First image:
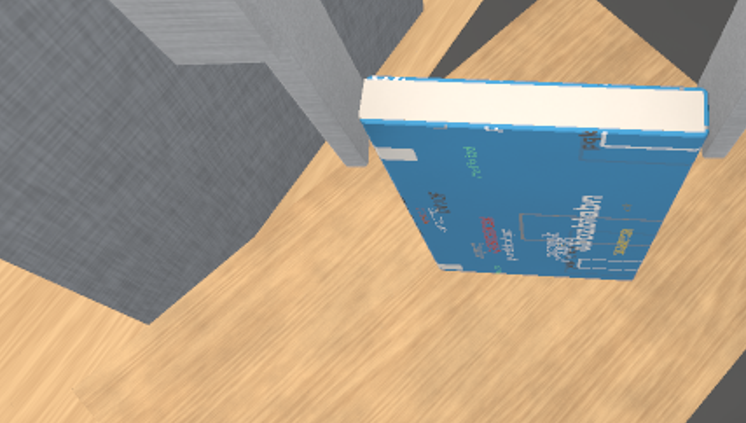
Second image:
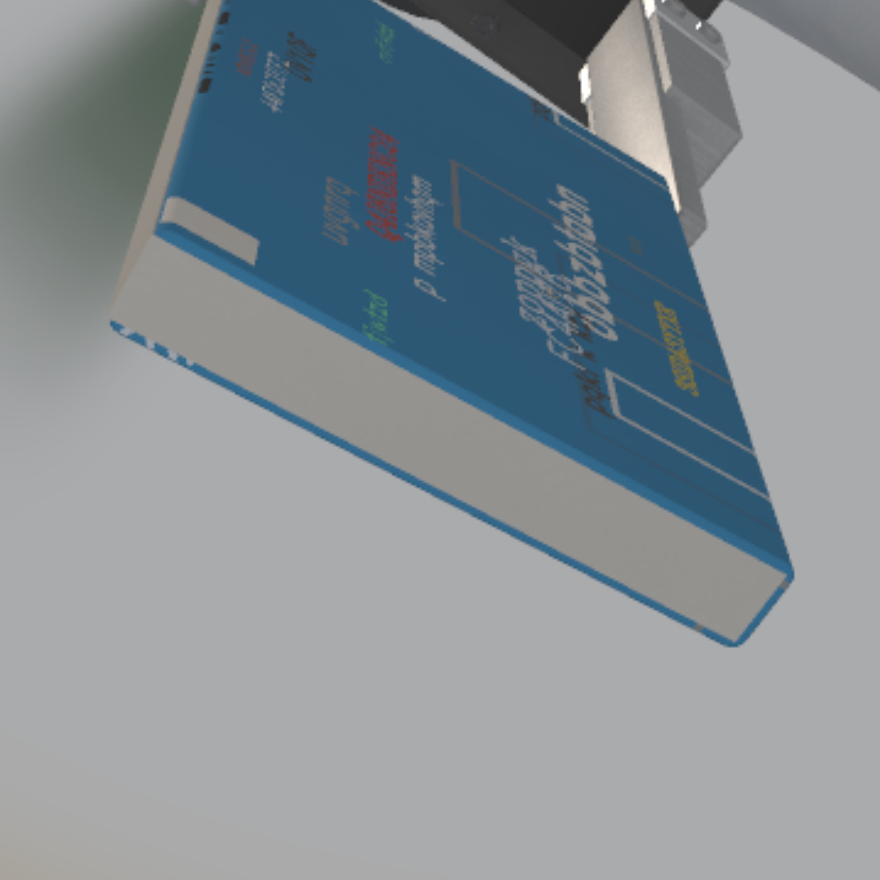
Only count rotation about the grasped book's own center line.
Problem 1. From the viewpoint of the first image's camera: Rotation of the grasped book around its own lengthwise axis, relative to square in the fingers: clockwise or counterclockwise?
Clockwise
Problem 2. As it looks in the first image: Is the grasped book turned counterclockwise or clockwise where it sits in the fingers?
Clockwise
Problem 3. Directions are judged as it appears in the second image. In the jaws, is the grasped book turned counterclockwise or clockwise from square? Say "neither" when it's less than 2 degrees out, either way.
Counterclockwise
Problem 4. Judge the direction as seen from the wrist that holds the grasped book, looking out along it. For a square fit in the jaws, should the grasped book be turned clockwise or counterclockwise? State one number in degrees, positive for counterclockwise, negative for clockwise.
+4
